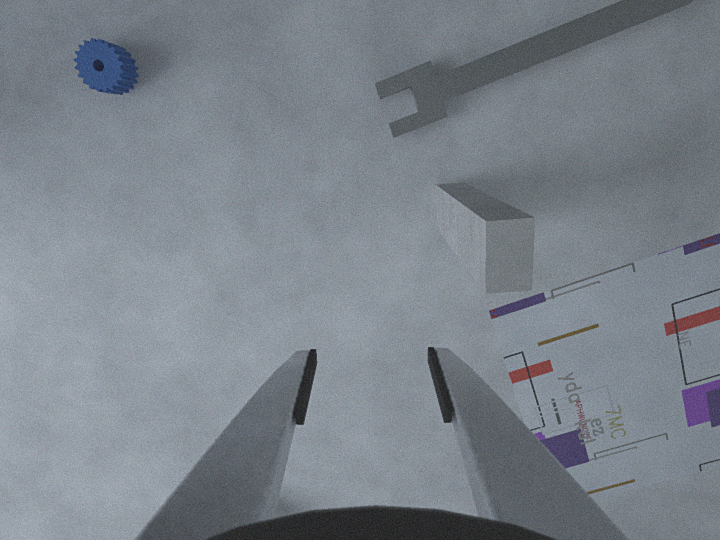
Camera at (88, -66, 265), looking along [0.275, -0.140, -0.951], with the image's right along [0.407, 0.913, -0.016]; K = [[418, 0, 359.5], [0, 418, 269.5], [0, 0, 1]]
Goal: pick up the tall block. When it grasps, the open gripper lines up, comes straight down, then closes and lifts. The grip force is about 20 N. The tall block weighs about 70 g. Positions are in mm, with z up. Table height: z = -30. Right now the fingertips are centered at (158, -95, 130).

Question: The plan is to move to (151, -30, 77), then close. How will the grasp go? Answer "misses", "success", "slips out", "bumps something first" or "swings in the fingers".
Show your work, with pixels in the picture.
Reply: Open fingertips: (450, 233) and (538, 231)
Their height above the table: 107 mm
Way in: clear.
The fingers overlap it by 23 mm from their tips.
Width at the pads: 19 mm
Once gripped, the pads press on it head-on.
Weight: about 70 g
Center of mass: (471, 224), 5 mm horizontally from the middle of where it's gripped
The pads can hold that.
Answer: success
